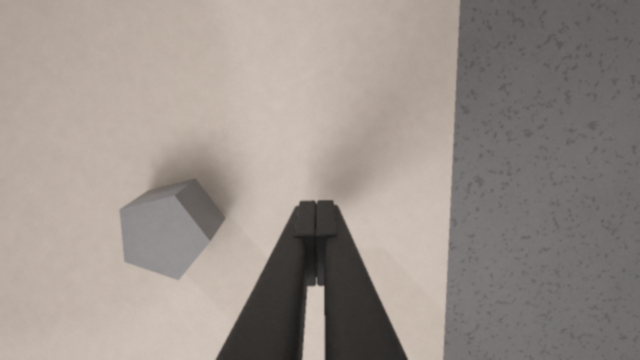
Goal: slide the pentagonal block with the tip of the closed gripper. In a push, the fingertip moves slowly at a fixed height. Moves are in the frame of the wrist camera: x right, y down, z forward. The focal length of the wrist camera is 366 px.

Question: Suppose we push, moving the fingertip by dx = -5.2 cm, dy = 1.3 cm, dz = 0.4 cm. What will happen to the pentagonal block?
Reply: It slides, and turns clockwise by about 30° (seen from above).

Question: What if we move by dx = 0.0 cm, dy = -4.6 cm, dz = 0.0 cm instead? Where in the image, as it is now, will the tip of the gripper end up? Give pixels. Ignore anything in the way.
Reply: (317, 106)

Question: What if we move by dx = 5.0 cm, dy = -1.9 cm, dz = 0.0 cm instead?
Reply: (442, 173)
